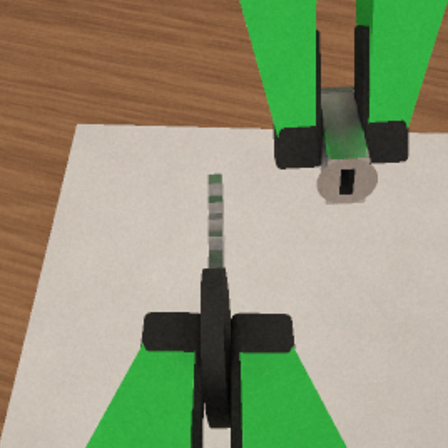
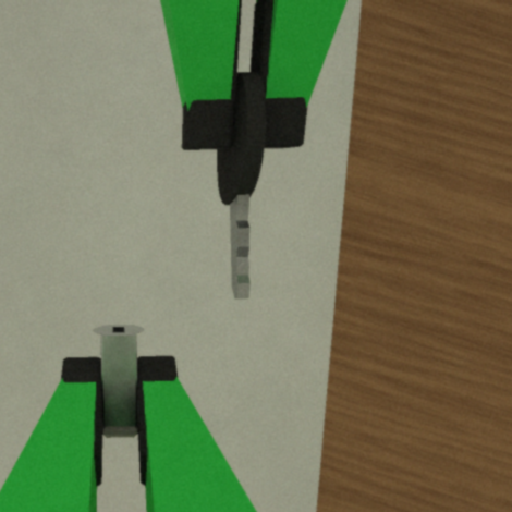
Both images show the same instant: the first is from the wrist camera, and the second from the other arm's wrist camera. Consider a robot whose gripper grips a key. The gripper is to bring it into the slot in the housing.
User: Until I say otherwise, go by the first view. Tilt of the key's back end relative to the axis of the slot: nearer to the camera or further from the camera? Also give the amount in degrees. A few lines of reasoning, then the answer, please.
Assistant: Tip at [215, 176]
30 mm back along its center line: [217, 321]
If it were straight, that would be at [215, 298]
The difference has a component of 27.0 px further from the camera
At about 3.66 px/mm, that's 27.0 / 3.66 = 7.4 mm
Its back end leans asin(7.4 / 30) = 14° that way, so its tip points nearer to the camera
Answer: 14 deg further
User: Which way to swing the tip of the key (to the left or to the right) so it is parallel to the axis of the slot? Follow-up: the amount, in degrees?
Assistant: 1 deg left
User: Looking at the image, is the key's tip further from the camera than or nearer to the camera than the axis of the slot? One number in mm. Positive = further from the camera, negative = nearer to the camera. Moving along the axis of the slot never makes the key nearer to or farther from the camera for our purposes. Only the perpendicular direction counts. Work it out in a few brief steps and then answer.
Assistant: The first view: tip at [215, 176], slot at [347, 181]
The second view: tip at [241, 298], slot at [118, 329]
Let g be the gap along the axis, d the offset away from the first view's camera, and s the offset to the right in the first view
s ≈ -26.2 mm
In the first view it looks -6.0 mm out along the axis: 0.69 g + 0.72 d + 0.09 s = -6.0
In the second view it looks 6.4 mm out along the axis: 0.98 g + 0.21 d - 0.01 s = 6.4
Solving: g = 9.2 mm, d = -13.9 mm
Answer: -13.9
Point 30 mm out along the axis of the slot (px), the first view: [367, 293]
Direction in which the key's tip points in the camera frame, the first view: [0.00, -0.89, 0.46]
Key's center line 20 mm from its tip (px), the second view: [239, 208]
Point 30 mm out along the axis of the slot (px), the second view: [116, 204]
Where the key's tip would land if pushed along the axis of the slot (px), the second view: [240, 338]
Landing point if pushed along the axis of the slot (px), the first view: [215, 146]
